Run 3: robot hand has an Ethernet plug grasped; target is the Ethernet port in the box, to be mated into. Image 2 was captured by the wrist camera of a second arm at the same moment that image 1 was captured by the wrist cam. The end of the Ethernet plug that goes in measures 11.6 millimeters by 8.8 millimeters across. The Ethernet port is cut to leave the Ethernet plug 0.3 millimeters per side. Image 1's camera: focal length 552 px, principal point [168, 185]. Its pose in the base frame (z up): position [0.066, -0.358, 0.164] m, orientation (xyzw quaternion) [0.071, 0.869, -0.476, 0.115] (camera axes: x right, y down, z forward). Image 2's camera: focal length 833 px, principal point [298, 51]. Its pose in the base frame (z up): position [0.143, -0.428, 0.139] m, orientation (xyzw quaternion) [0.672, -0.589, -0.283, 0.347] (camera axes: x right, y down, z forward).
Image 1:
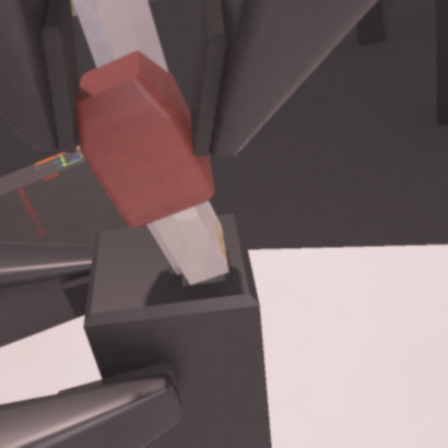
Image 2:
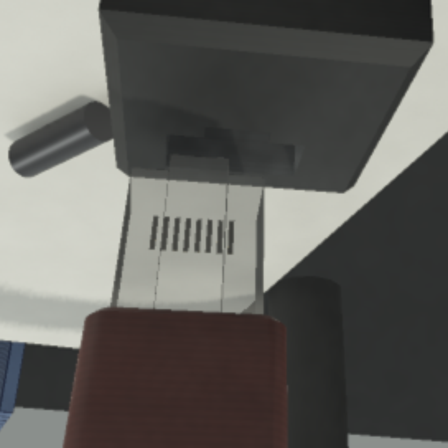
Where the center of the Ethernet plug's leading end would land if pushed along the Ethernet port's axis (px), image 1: [209, 269]

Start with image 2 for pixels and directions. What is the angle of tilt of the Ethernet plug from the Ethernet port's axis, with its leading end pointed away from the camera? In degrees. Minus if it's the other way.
16

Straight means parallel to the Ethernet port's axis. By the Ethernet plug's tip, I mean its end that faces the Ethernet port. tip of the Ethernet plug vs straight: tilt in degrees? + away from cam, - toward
+16°
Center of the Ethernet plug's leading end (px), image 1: [207, 255]

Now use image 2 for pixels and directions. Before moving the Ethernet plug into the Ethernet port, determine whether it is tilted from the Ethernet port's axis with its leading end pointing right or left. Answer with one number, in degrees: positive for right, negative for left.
-1
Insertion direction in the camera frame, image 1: [0.15, 0.81, 0.56]
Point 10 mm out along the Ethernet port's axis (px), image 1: [194, 214]
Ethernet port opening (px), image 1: [201, 258]

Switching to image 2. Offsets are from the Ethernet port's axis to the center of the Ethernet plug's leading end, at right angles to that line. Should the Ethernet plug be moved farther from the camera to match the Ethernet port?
No

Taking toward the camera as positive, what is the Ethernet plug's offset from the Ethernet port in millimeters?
-1.0 mm
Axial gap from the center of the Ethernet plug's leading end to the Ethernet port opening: 3.3 mm
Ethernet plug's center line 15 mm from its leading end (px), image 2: [183, 352]
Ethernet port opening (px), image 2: [233, 156]
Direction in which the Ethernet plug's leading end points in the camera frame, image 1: [0.41, 0.75, 0.52]
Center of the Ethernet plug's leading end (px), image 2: [196, 193]
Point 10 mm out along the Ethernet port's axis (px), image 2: [225, 265]
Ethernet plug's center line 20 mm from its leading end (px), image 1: [156, 163]
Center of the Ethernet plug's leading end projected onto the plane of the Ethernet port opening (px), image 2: [199, 158]

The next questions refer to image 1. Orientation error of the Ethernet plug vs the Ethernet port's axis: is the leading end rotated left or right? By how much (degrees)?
16° right

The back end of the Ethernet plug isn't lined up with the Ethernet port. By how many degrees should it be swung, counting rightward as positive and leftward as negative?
+16°
